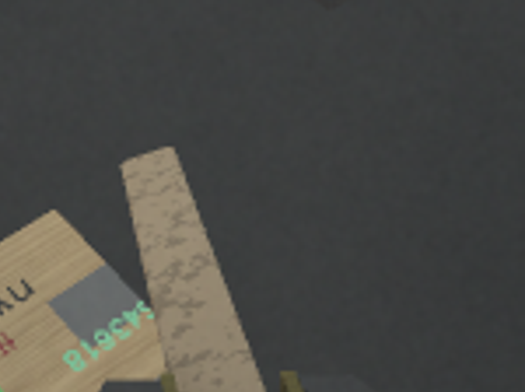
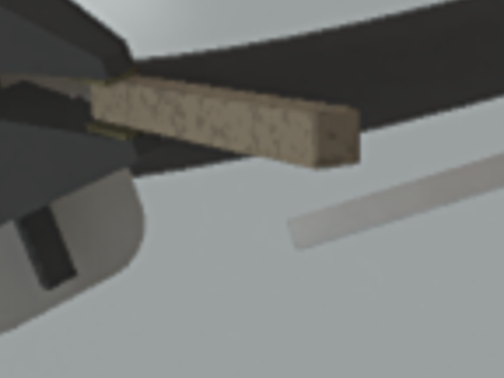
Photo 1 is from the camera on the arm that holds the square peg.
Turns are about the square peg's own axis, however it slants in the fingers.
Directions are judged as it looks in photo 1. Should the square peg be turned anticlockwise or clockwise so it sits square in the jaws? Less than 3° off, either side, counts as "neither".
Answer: Clockwise
